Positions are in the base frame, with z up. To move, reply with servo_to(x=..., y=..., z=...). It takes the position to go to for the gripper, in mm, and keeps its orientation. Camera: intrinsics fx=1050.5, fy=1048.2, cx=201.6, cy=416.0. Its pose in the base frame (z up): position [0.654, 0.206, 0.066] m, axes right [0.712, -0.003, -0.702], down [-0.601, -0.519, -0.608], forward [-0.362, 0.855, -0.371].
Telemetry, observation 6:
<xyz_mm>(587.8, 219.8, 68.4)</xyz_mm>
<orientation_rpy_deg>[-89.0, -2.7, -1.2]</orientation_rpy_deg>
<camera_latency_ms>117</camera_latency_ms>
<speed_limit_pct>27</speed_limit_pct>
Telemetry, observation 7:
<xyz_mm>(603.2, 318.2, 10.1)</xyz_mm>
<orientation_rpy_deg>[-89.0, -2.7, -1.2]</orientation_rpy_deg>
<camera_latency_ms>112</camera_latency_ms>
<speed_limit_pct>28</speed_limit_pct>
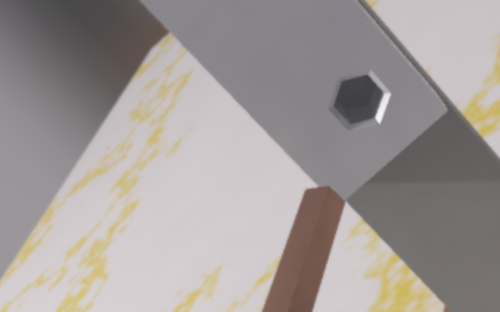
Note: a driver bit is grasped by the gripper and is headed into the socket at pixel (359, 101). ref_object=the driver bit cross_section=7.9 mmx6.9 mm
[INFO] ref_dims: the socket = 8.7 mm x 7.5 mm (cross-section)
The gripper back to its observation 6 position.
servo_to(x=587.8, y=219.8, z=68.4)
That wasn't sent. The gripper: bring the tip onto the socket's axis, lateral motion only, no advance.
servo_to(x=617.1, y=317.9, z=15.3)
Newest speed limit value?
28%
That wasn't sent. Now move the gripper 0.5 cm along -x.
servo_to(x=598.2, y=318.2, z=10.1)
